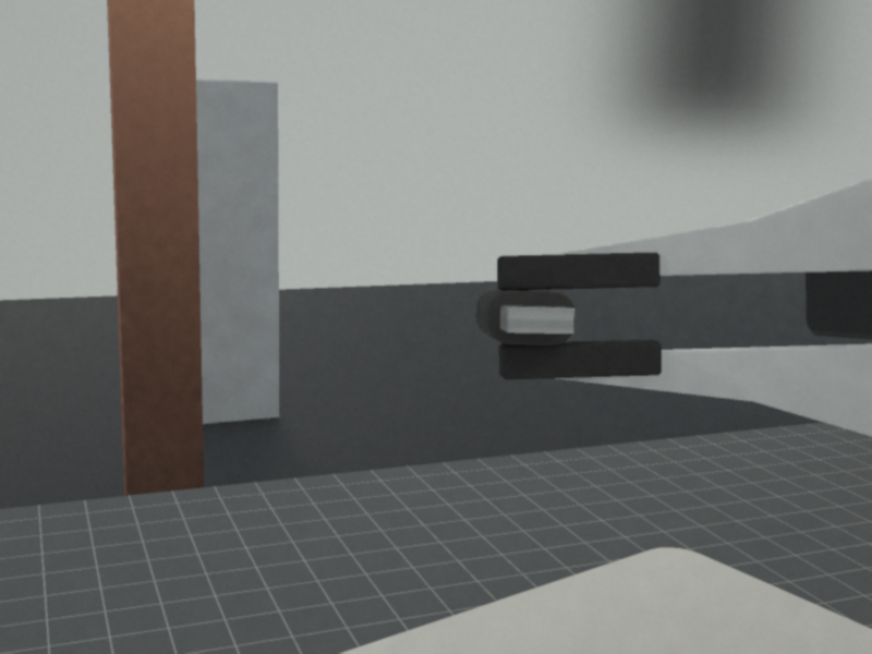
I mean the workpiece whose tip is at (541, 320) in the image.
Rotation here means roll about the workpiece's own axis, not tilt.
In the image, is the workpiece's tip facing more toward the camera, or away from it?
Toward
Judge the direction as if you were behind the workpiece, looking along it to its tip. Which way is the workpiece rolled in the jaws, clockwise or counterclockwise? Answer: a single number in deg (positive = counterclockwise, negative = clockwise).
+3
